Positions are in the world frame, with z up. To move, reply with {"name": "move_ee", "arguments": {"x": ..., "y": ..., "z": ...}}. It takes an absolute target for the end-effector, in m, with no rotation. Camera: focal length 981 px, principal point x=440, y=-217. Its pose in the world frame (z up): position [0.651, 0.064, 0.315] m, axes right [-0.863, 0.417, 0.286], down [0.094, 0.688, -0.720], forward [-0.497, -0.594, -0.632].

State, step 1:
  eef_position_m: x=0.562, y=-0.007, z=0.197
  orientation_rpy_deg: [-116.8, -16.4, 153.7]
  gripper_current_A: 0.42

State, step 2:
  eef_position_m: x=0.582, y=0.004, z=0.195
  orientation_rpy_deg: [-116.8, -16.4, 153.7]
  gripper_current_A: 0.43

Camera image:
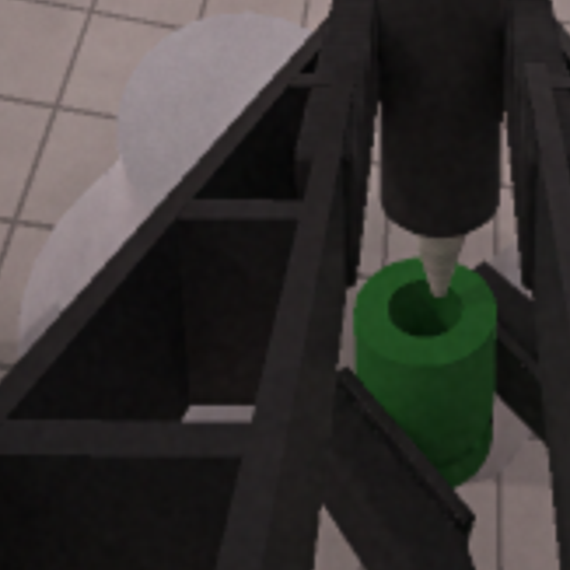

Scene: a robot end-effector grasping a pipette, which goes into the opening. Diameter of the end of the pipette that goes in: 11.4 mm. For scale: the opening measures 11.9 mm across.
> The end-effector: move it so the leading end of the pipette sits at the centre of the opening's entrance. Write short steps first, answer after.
Now at x=0.582, y=0.004, z=0.195
Move by x=0.002, y=0.001, z=-0.003
x: 0.582 + 0.002 = 0.584
y: 0.004 + 0.001 = 0.005
z: 0.195 - 0.003 = 0.192
Final answer: {"name": "move_ee", "arguments": {"x": 0.584, "y": 0.005, "z": 0.192}}

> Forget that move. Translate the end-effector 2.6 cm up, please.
{"name": "move_ee", "arguments": {"x": 0.582, "y": 0.004, "z": 0.221}}
